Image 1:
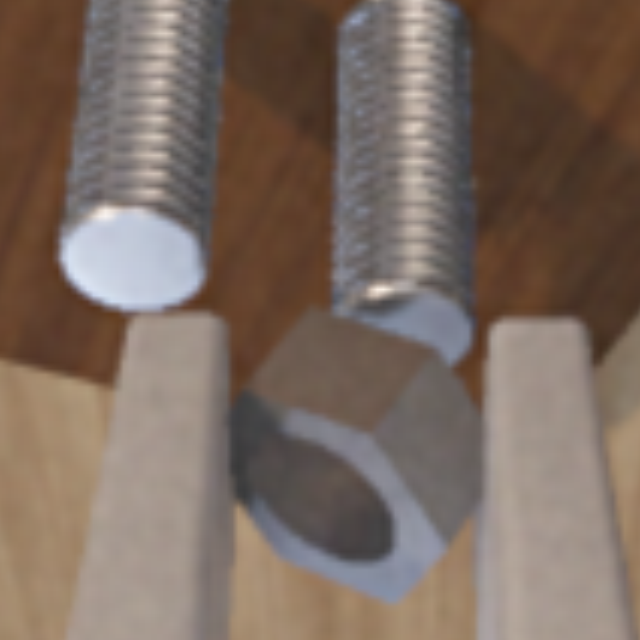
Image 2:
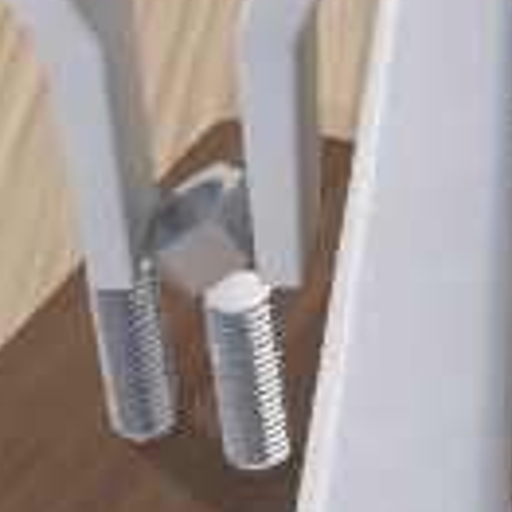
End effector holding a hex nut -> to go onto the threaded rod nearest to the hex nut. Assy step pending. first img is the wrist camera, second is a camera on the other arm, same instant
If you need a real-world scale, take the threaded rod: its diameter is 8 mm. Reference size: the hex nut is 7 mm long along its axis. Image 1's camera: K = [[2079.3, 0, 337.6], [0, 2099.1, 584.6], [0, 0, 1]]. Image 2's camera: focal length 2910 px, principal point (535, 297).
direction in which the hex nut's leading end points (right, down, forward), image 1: [0.52, -0.70, 0.50]
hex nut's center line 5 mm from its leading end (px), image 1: (339, 476)
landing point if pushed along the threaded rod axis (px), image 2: (230, 290)
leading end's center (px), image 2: (225, 252)
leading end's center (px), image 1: (389, 412)
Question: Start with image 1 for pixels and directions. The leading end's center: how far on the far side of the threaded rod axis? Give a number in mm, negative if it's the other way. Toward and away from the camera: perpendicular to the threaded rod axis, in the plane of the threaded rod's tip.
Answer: -0.1
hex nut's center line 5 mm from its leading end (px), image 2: (198, 218)
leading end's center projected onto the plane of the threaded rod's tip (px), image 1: (389, 333)
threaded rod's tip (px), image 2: (237, 291)
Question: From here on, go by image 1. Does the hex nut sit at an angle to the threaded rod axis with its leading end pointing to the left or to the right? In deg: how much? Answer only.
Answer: 30.1 deg right
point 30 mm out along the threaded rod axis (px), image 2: (206, 59)
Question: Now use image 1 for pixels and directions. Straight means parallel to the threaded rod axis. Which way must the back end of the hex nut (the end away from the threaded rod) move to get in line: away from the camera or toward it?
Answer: Away from the camera
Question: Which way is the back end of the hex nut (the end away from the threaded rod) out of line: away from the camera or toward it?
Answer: Toward it
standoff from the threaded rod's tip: 5.3 mm
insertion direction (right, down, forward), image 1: [0.02, -0.84, 0.54]
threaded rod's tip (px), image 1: (403, 334)
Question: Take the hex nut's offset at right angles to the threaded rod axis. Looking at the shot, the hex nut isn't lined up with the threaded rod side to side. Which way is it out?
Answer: Left
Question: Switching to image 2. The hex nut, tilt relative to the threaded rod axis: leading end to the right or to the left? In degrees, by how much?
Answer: 28.7 deg right
